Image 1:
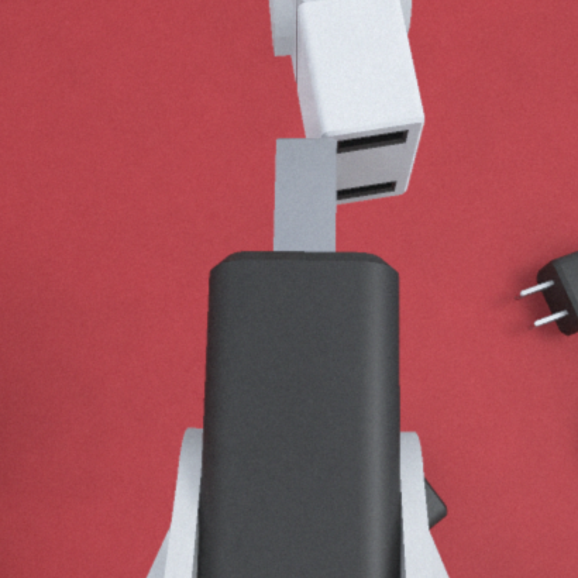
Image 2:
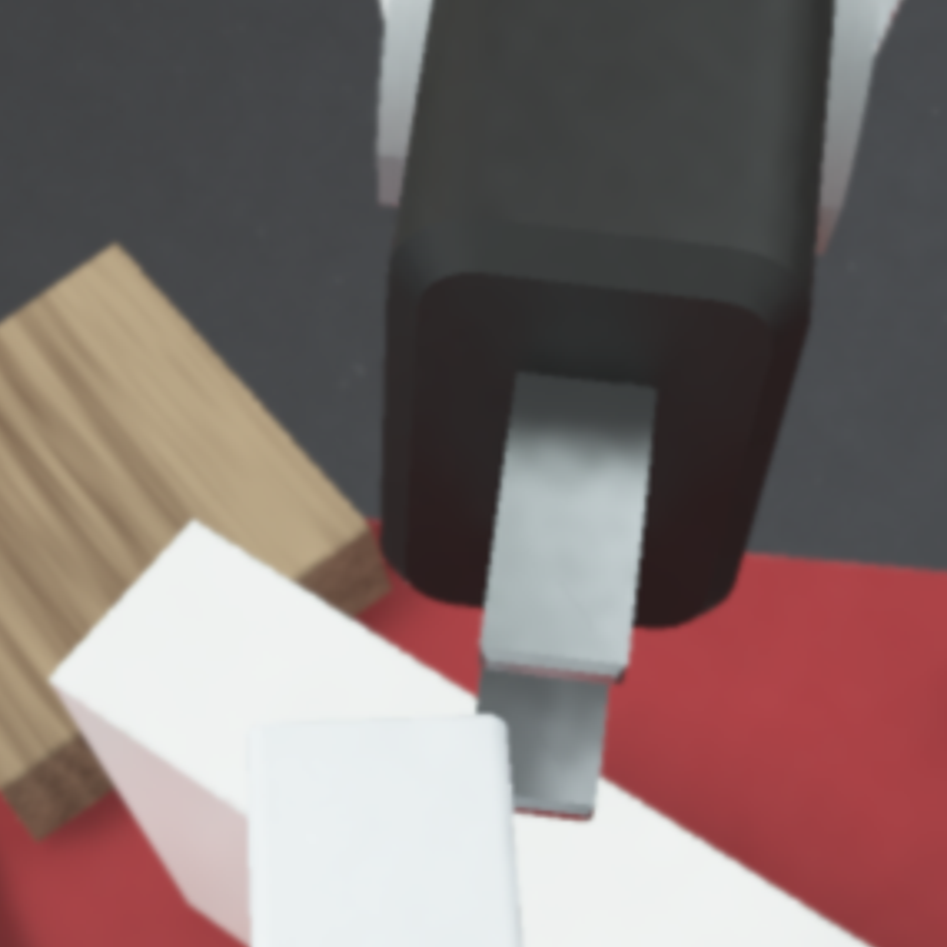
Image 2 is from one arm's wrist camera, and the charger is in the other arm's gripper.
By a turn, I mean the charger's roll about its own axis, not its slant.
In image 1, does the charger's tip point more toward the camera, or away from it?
away
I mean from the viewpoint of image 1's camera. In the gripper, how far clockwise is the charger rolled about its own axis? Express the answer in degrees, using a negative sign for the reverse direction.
0.0
